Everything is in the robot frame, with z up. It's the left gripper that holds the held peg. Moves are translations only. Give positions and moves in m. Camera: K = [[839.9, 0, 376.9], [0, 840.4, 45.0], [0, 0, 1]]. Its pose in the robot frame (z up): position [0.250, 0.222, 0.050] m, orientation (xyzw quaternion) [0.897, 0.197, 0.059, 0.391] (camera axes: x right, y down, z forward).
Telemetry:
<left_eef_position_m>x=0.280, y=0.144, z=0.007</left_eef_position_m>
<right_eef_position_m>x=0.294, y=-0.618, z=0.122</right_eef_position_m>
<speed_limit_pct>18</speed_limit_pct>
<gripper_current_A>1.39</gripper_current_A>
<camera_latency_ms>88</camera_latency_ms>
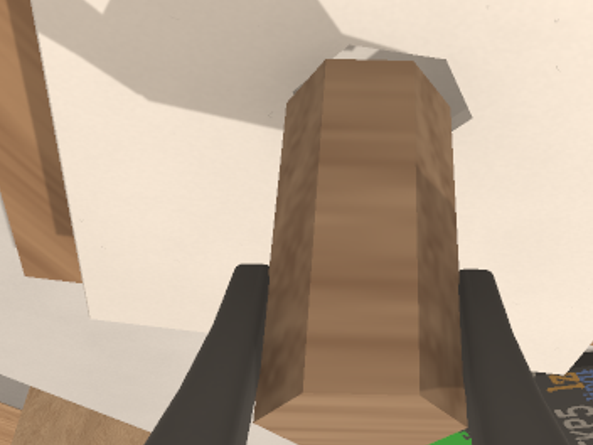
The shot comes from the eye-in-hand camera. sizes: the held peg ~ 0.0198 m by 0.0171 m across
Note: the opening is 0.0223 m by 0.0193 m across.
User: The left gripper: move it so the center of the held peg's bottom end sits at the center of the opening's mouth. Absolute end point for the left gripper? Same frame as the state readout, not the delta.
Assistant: x=0.282, y=0.144, z=0.006
